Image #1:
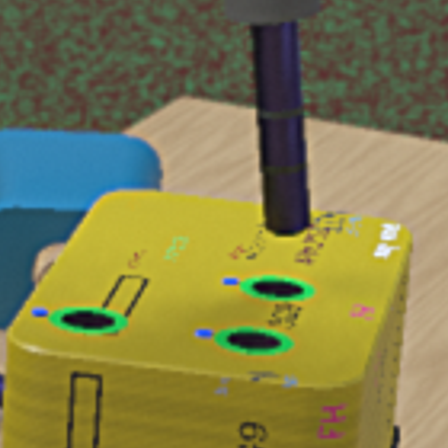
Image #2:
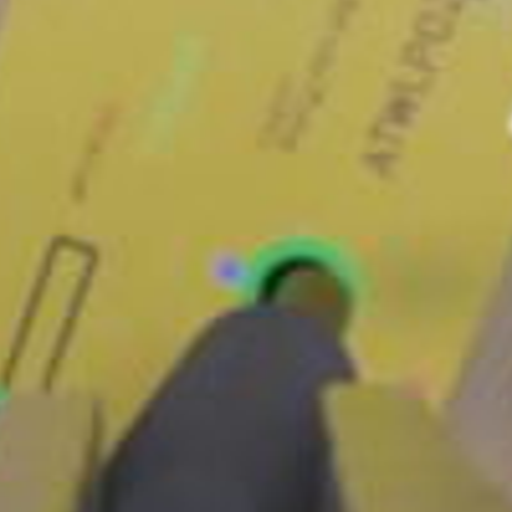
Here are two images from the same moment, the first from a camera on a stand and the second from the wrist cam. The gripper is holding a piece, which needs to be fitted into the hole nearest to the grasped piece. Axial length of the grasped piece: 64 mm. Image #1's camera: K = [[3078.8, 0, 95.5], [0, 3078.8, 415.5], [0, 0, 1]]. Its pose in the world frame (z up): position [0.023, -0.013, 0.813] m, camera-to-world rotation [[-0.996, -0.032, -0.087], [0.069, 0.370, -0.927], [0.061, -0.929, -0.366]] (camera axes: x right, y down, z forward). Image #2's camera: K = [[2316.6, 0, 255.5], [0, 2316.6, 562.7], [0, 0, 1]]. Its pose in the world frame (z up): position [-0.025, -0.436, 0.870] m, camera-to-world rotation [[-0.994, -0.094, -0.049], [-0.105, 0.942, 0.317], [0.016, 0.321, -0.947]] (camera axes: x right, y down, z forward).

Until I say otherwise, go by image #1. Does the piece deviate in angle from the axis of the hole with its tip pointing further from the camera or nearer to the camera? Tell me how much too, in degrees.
1.4 degrees further
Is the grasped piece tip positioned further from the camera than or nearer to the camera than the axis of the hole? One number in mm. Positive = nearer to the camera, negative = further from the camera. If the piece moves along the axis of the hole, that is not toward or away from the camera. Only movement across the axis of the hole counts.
-1.2
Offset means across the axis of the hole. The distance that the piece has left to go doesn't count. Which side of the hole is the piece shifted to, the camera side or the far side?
The far side, 1.2 mm.
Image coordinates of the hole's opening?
(277, 288)
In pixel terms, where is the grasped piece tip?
(288, 231)
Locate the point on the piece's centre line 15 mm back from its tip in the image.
(280, 122)
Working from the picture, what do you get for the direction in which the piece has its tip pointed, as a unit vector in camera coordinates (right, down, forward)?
[0.09, 0.92, 0.38]
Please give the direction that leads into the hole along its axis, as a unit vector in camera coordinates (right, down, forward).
[-0.06, 0.93, 0.37]
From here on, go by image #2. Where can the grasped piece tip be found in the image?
(315, 304)
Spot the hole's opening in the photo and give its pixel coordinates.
(299, 297)
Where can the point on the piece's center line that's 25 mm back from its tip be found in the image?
(277, 376)
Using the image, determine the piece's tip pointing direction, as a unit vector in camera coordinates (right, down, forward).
[0.13, -0.30, 0.94]
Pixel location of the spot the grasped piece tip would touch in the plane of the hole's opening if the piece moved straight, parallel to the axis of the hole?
(312, 285)
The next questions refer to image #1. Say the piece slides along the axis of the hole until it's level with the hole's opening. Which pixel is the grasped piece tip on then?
(283, 286)
